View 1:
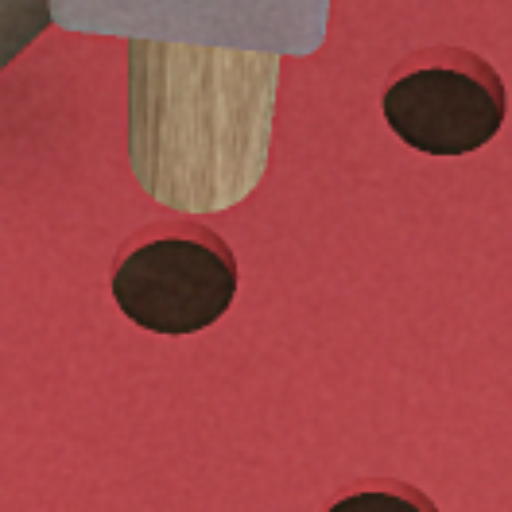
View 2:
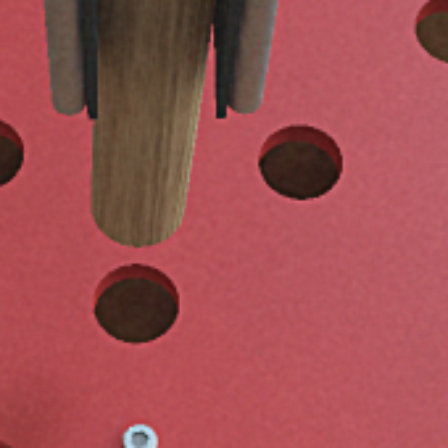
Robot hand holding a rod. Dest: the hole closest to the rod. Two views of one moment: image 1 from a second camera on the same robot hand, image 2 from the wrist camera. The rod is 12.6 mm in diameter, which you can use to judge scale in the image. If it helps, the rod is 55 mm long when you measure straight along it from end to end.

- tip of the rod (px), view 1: [198, 149]
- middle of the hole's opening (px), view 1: [173, 276]
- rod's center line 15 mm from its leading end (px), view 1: [203, 65]
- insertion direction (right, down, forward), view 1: [0.01, 0.29, 0.96]
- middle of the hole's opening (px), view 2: [136, 303]
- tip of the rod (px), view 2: [137, 204]
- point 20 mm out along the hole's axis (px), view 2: [137, 240]
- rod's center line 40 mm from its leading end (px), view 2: [154, 14]
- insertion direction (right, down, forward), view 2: [0.01, 0.29, 0.96]
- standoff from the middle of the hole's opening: 26.2 mm
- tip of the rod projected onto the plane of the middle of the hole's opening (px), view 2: [135, 291]
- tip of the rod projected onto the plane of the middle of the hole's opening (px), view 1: [192, 278]
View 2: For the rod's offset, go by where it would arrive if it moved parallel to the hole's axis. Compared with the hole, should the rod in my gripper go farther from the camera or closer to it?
It should go closer to the camera.
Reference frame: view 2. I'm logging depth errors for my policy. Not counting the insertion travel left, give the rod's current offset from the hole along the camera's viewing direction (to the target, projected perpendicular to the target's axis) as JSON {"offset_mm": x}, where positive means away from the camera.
{"offset_mm": 2.0}
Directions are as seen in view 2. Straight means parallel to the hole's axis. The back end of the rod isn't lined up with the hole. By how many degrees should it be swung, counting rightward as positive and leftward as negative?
-2°
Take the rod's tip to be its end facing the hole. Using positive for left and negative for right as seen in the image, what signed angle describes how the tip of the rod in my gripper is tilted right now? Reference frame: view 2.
2°
